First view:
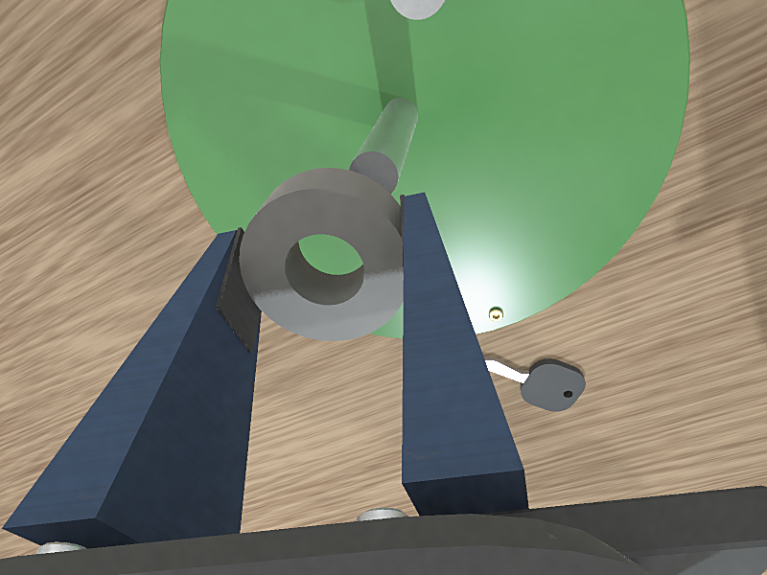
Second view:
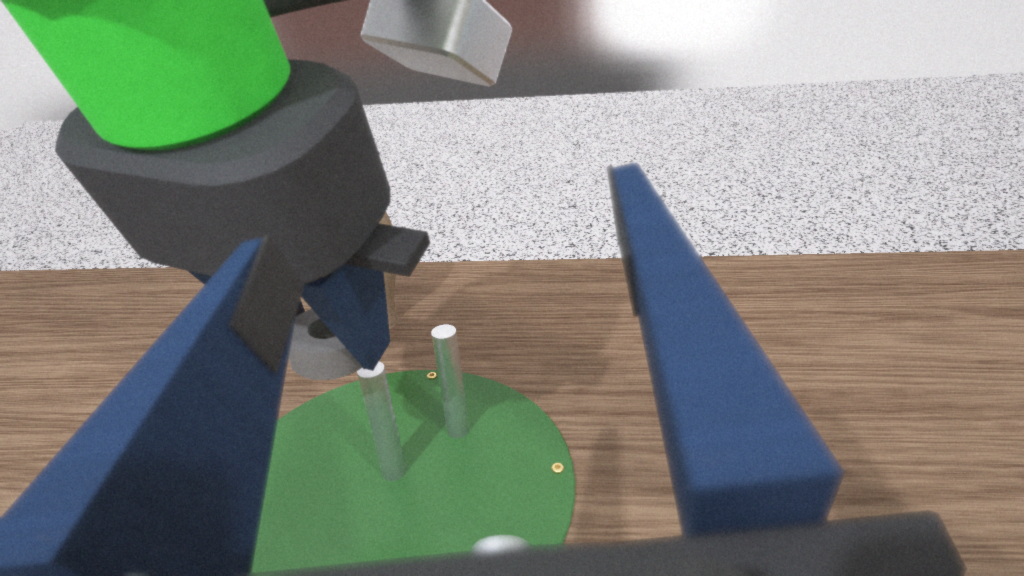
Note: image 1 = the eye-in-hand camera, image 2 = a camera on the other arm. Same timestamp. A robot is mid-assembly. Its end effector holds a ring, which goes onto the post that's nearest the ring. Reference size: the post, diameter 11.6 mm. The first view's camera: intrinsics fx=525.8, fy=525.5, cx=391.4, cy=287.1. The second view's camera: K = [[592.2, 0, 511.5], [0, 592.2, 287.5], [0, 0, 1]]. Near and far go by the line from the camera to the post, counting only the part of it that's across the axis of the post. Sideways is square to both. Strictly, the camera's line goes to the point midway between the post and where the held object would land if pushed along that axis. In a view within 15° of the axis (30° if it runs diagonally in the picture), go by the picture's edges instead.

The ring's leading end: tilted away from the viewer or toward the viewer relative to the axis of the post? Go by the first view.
away

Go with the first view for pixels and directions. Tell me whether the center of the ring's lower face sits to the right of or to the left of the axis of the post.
left

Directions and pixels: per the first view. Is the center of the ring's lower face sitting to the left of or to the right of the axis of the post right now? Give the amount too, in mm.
left, 1 mm

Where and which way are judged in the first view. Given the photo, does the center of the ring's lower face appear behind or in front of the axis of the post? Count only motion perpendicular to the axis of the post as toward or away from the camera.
behind

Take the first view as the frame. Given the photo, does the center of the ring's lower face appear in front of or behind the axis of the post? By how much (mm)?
behind, 13 mm

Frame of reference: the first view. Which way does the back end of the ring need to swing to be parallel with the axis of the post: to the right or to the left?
left

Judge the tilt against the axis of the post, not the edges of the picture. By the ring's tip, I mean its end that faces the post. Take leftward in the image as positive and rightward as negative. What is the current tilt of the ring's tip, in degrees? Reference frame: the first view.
2.9°
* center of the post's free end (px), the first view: (373,176)
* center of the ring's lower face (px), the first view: (334,242)
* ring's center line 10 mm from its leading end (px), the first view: (327,263)
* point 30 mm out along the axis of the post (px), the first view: (349,229)
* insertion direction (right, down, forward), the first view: [0.12, -0.50, 0.86]
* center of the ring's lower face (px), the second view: (333,353)
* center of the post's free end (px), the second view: (370,369)
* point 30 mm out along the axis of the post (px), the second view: (357,310)
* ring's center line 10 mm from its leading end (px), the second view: (329,334)
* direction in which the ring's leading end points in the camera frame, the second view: [0.01, 0.86, 0.52]
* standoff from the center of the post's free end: 13 mm
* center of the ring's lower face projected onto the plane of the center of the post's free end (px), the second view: (339,378)
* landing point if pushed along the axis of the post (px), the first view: (345,219)

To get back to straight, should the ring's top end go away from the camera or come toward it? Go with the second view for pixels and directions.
Away

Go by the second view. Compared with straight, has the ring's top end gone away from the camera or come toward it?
Toward

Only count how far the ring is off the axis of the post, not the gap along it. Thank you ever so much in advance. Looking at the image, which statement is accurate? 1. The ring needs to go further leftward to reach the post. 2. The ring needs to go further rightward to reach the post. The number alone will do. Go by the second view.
2

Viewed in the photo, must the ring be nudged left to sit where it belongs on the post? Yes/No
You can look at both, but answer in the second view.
No
